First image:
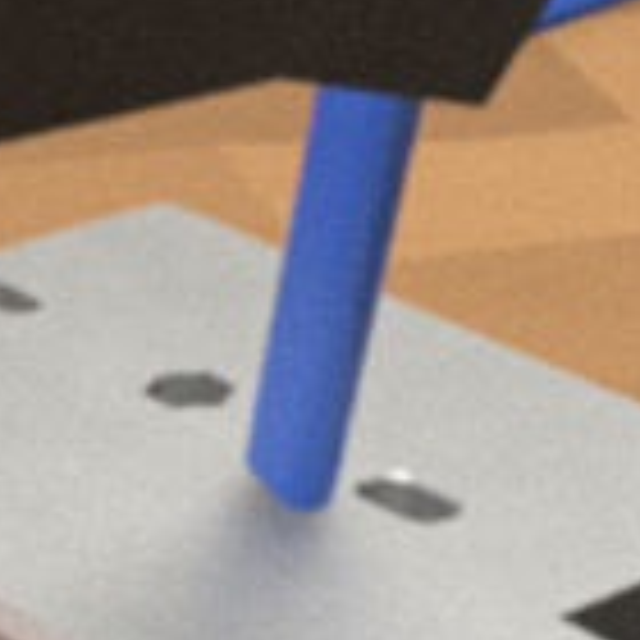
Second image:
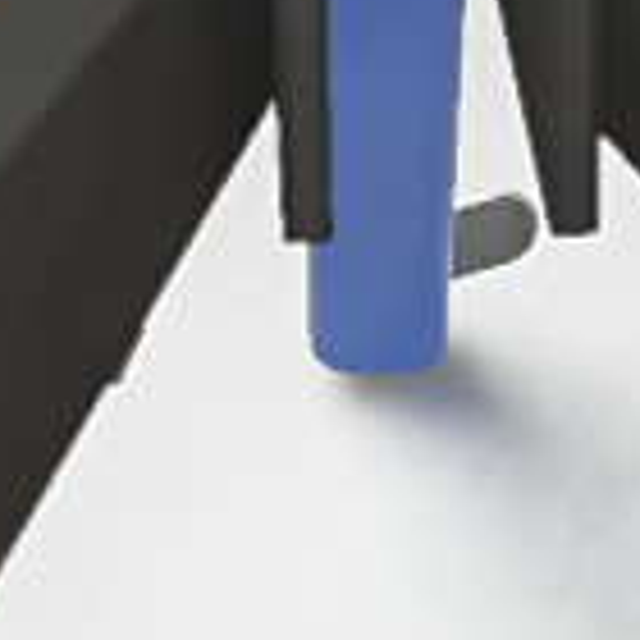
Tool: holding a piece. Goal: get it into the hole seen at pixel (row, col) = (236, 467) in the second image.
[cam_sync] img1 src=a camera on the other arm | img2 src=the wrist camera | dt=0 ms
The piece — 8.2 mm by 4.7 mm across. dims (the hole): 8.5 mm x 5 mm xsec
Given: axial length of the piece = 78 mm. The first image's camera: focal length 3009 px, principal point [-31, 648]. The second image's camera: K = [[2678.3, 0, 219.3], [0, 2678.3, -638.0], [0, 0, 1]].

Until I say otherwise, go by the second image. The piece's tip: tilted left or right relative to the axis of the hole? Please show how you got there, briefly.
Tip at [377, 336]
20 mm back along its center line: [382, 131]
If it were straight, that would be at [271, 122]
The difference has a component of 96.8 px right
At about 18.5 px/mm, that's 96.8 / 18.5 = 5.2 mm
Its back end leans asin(5.2 / 20) = 15° that way, so its tip points left
Answer: Left

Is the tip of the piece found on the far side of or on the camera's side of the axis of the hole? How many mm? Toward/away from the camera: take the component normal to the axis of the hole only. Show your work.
The second image: tip at [377, 336], hole at [467, 236]
The first image: tip at [289, 474], hole at [407, 497]
Let g be the gap along the axis, d the offset away from the second image's camera, and s the offset to the right in the second image
s ≈ -7.3 mm
In the second image it looks -2.9 mm out along the axis: 0.63 g + 0.78 d + 0.03 s = -2.9
In the first image it looks 1.2 mm out along the axis: 0.9 g + 0.37 d - 0.23 s = 1.2
Solving: g = 1.3 mm, d = -4.5 mm
Answer: Camera's side, 4.5 mm

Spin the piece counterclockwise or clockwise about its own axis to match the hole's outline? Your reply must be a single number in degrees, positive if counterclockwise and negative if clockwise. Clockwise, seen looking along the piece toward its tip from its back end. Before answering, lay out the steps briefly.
Across its tip, its midline runs from [308, 338] to [447, 334]
Matched to the hole, that would run from [308, 343] to [446, 329]
So it's rolled about 5° clockwise
Answer: +5

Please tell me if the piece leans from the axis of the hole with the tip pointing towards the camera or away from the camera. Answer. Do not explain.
Away
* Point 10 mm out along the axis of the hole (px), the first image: [415, 371]
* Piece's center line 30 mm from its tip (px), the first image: [360, 140]
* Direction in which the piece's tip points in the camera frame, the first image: [-0.08, 0.69, 0.72]
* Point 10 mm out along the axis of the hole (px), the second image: [420, 133]
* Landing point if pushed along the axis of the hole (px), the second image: [384, 350]
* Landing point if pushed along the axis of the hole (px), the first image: [288, 491]

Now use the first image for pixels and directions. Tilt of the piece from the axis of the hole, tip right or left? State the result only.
Left

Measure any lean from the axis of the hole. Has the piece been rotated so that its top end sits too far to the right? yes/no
yes
